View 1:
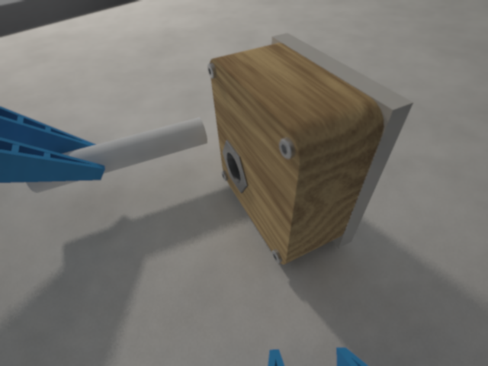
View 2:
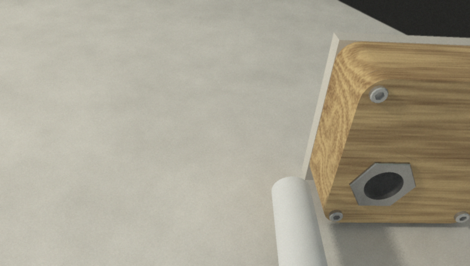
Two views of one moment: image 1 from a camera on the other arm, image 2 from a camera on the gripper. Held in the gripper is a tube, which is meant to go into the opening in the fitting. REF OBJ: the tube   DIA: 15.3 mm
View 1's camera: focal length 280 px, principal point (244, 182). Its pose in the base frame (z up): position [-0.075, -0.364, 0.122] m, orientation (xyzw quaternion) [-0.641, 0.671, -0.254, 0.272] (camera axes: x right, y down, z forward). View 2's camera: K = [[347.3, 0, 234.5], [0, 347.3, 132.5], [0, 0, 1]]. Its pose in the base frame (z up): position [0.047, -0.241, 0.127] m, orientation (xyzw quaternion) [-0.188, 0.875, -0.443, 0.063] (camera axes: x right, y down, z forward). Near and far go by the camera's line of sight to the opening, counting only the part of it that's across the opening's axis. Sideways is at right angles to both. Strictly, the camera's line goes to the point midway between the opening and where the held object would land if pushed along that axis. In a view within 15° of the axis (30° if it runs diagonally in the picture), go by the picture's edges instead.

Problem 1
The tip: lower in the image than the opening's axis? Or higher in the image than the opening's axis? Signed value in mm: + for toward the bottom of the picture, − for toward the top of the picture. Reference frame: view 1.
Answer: -23.5
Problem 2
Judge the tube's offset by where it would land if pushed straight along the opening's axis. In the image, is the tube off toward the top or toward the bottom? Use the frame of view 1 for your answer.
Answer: Top
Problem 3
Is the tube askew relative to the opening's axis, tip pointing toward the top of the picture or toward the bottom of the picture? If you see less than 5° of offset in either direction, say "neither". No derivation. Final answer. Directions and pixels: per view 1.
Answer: neither
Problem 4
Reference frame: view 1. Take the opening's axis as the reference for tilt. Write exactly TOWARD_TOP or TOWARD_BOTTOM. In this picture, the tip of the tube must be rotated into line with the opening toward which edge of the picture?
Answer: TOWARD_TOP
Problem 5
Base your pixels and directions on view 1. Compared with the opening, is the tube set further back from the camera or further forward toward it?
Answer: Further back
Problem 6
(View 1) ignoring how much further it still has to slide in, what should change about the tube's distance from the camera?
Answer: make it closer
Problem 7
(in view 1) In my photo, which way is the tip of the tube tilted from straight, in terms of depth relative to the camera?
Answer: Toward the camera
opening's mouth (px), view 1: (233, 167)
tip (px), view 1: (202, 130)
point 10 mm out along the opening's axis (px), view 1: (214, 174)
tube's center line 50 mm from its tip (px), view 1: (113, 155)
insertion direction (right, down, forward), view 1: [0.90, -0.34, 0.28]
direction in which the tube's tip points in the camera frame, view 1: [0.91, -0.31, 0.25]
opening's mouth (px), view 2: (383, 186)
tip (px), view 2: (290, 190)
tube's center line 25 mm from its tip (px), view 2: (299, 244)
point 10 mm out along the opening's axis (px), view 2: (393, 205)
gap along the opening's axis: 1.7 mm
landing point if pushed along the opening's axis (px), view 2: (290, 187)
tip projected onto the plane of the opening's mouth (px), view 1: (205, 129)
